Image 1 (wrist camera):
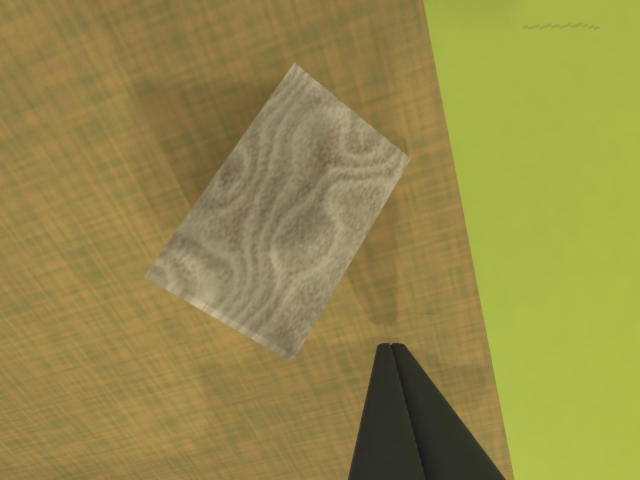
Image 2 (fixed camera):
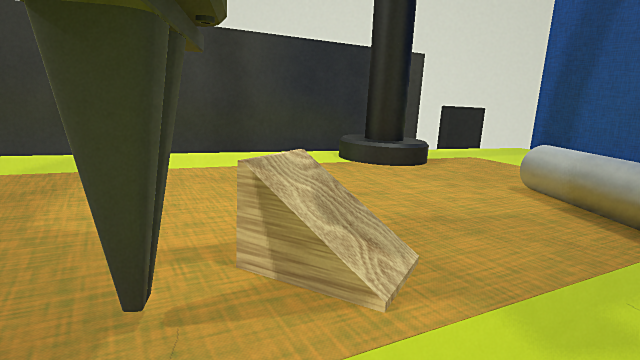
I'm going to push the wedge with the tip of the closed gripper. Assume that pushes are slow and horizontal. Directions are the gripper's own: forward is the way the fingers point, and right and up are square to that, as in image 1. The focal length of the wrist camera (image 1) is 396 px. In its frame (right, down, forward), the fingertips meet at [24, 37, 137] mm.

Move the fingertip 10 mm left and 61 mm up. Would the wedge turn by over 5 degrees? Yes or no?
Yes
